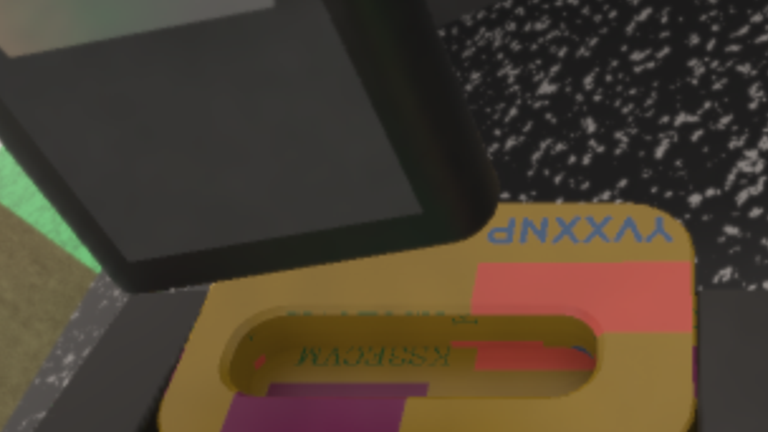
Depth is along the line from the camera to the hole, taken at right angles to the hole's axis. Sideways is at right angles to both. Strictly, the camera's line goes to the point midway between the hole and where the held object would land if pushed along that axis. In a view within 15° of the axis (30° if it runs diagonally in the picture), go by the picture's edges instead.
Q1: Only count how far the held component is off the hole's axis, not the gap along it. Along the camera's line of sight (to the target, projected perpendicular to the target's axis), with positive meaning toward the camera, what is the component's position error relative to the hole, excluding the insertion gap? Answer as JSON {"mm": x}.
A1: {"mm": -3.1}
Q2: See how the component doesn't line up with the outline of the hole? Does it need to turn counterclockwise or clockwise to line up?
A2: clockwise
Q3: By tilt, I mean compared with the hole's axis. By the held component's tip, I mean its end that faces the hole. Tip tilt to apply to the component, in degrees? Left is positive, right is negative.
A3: +9°
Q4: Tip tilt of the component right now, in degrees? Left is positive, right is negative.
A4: -9°
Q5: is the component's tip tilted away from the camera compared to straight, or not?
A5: no
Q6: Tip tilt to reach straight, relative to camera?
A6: 5° away from the camera.
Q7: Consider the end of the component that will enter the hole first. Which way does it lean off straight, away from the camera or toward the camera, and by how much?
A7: Toward the camera, 5°
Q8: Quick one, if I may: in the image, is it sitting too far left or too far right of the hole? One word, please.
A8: left
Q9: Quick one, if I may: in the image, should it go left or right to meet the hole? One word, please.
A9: right
